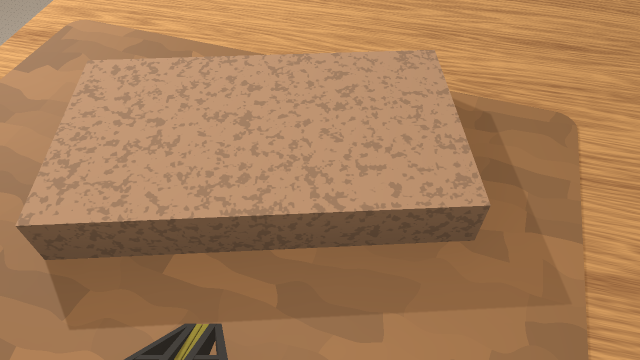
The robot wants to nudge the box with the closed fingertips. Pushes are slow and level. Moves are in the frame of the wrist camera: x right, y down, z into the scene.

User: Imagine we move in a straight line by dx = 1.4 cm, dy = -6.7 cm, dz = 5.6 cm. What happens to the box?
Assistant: It slides along with almost no turn.
